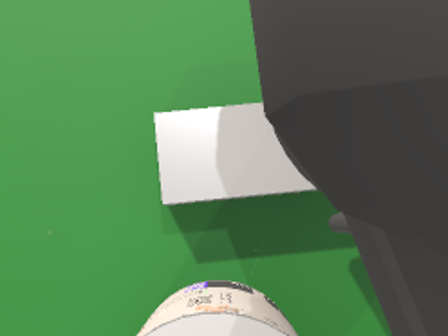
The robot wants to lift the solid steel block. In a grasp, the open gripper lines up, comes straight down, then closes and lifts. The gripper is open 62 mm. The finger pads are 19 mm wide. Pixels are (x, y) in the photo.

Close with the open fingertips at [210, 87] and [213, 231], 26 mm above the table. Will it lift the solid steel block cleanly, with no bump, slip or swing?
No
